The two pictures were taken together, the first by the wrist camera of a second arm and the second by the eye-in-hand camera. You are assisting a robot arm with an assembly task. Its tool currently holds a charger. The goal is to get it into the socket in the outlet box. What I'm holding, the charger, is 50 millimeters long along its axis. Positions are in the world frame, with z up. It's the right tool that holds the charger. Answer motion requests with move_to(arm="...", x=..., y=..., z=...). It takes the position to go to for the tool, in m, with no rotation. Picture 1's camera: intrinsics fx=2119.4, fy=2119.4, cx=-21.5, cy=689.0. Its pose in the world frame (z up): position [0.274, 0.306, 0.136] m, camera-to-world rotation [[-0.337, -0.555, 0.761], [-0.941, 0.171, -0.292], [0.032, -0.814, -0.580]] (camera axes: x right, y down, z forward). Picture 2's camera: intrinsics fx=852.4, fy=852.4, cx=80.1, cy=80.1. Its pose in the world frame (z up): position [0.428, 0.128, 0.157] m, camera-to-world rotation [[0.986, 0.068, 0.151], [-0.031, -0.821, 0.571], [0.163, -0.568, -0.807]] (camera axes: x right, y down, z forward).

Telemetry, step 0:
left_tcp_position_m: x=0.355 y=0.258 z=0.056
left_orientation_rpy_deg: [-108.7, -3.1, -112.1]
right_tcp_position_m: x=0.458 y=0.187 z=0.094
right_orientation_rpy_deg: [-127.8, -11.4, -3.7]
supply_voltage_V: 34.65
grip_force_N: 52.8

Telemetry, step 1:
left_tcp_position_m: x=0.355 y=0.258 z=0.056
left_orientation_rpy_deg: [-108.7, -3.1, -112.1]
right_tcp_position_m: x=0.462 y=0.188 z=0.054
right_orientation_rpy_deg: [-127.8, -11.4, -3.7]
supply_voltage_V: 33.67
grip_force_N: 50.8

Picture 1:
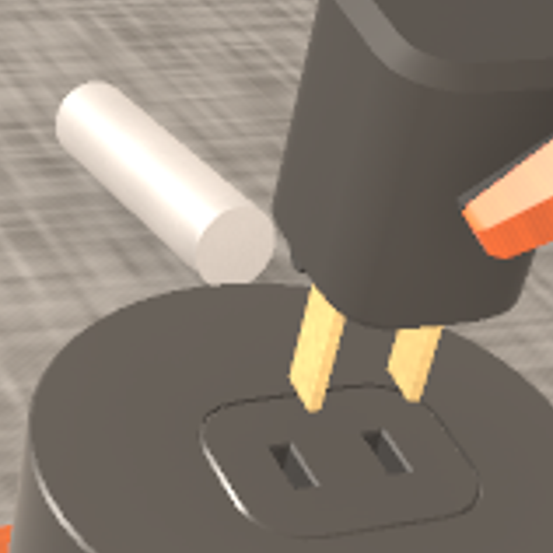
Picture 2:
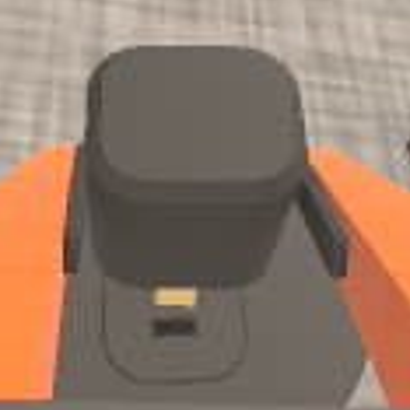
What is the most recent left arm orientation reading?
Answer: [-108.7, -3.1, -112.1]

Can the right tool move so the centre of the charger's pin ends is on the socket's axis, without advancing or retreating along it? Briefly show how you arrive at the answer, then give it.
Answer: Now at x=0.462 y=0.188 z=0.054
Move by x=0.000 y=-0.001 z=0.000
x: 0.462 + 0.000 = 0.462
y: 0.188 - 0.001 = 0.187
z: 0.054 + 0.000 = 0.054
So: move_to(arm="right", x=0.462, y=0.187, z=0.054)
